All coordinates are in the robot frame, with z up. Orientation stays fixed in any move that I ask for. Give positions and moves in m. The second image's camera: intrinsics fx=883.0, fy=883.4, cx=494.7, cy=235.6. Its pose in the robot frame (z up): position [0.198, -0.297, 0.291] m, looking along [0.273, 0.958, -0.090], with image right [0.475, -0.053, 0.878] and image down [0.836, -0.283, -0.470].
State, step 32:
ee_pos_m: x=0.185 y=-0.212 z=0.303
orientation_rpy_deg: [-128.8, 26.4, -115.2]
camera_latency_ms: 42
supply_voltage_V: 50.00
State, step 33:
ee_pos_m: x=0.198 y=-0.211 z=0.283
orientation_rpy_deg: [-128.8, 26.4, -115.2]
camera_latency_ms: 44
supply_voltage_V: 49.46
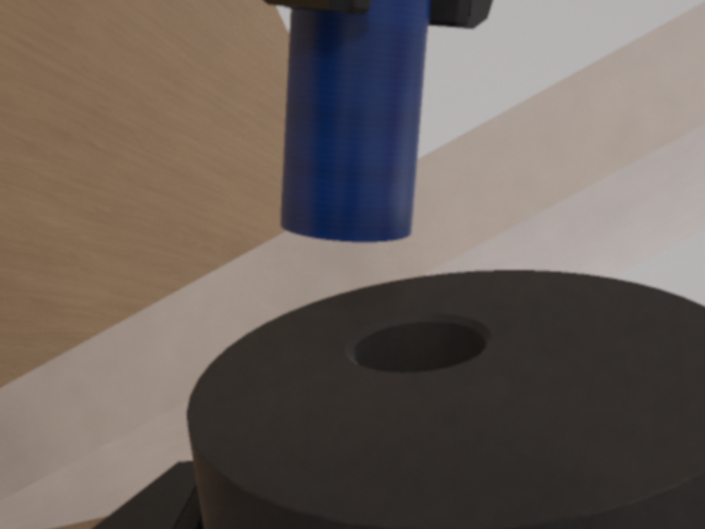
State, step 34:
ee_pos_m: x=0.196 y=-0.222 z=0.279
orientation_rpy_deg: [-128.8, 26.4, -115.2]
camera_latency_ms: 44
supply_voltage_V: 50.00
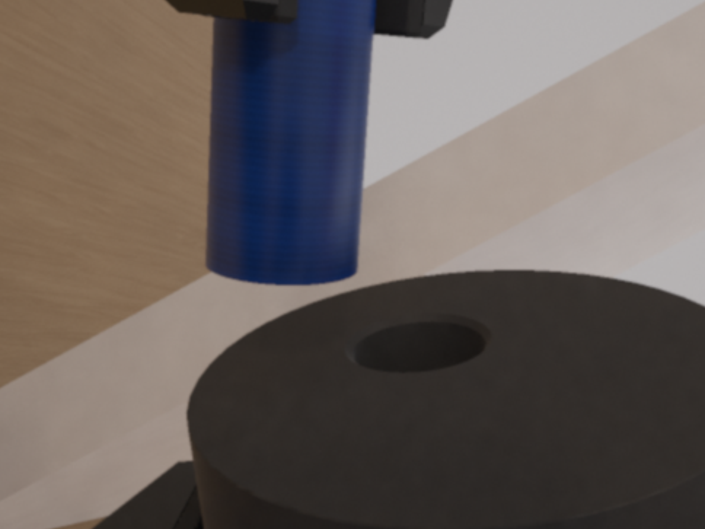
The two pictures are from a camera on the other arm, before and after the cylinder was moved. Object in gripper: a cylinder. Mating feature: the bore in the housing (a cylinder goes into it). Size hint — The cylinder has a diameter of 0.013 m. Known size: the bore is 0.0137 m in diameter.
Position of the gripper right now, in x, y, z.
x=0.196 y=-0.222 z=0.279

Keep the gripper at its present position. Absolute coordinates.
x=0.196 y=-0.222 z=0.279

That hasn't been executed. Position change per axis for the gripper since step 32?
x=0.011 y=-0.010 z=-0.024
